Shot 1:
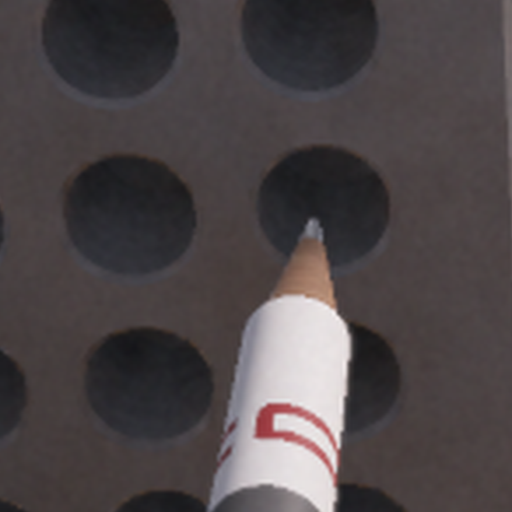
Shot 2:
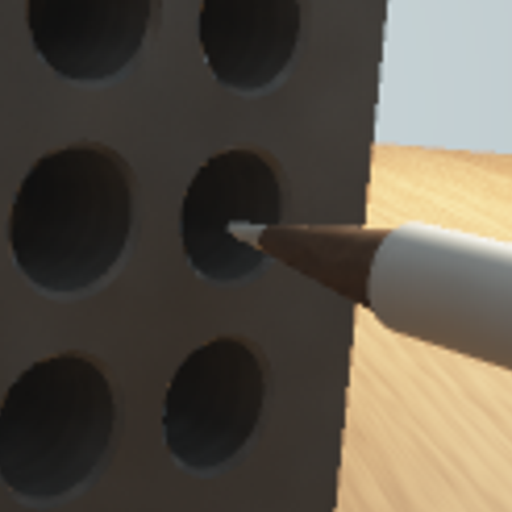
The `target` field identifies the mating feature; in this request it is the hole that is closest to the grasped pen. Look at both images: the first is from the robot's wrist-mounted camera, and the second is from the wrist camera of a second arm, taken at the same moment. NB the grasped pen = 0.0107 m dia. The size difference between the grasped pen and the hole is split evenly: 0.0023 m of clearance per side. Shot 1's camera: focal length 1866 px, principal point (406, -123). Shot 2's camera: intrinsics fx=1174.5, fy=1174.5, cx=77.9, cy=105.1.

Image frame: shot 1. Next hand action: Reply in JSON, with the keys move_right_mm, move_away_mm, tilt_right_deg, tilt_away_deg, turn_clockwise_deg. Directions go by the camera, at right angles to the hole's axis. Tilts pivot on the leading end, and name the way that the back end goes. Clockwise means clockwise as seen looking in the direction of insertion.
{"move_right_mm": 0.8, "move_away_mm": -1.4, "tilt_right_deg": 0, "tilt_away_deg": 0, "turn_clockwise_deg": 0}
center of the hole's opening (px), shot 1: (322, 211)
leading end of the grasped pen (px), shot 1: (314, 222)
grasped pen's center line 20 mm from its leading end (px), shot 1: (300, 314)
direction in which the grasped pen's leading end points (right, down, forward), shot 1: [0.02, -0.30, 0.95]
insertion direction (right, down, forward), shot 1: [0.02, -0.30, 0.95]
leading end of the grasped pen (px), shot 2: (230, 227)
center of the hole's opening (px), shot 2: (237, 216)
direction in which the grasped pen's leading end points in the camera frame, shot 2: [-0.55, -0.10, 0.83]
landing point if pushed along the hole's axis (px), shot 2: (229, 227)
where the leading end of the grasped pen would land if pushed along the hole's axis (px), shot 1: (314, 221)
